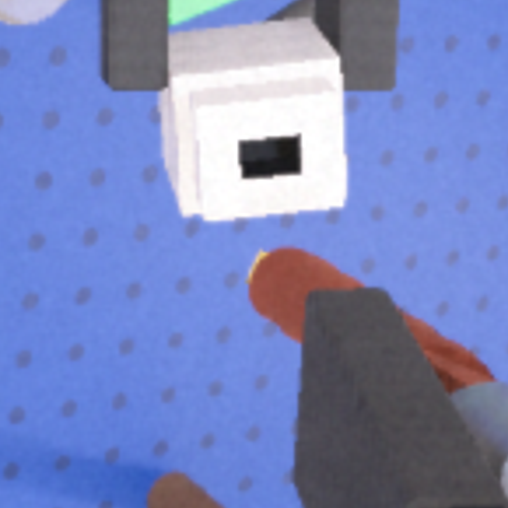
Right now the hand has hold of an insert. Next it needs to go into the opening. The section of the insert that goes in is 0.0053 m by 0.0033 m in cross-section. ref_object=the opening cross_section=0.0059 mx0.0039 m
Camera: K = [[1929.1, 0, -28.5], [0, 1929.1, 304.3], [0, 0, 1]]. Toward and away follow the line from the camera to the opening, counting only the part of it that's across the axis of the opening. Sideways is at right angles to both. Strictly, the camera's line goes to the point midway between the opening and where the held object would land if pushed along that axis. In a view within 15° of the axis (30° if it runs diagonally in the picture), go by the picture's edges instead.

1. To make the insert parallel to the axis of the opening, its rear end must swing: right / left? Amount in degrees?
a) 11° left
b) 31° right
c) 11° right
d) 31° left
a
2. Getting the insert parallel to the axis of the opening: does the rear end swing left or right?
Left
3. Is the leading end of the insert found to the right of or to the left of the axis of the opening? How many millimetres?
4.4 mm left
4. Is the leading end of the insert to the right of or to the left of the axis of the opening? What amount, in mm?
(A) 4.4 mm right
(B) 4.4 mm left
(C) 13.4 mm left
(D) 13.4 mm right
B
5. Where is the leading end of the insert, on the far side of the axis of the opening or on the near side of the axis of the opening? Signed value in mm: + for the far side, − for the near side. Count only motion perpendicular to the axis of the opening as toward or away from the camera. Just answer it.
4.6
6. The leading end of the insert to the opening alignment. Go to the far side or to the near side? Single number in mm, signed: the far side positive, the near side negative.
-4.6
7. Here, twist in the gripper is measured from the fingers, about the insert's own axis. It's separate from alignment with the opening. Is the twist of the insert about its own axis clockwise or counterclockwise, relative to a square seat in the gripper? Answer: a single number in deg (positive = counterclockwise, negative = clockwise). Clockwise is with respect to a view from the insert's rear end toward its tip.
-24
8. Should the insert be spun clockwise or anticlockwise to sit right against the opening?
anticlockwise
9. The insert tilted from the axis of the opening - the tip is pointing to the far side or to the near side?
Far side
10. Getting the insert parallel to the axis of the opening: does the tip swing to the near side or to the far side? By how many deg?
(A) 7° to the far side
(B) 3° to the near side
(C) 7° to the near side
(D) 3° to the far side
B
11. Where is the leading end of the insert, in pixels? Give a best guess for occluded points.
(276, 276)
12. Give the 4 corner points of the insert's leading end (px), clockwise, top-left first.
(259, 248), (309, 270), (294, 302), (244, 281)
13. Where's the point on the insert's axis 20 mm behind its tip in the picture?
(355, 331)
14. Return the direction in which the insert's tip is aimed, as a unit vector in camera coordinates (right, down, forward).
[-0.17, -0.24, 0.96]
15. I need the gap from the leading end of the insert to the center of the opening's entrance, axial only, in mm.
16.6
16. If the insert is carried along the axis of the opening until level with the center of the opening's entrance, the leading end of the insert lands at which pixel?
(249, 216)
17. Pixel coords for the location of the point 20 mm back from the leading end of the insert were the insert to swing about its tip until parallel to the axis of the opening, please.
(316, 363)
